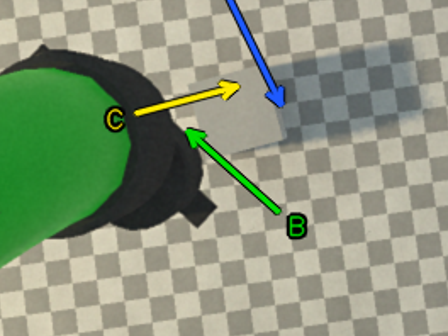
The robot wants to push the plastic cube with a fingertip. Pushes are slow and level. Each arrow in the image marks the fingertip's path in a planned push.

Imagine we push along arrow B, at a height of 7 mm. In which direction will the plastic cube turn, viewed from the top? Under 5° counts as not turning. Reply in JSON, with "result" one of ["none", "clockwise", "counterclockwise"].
{"result": "clockwise"}
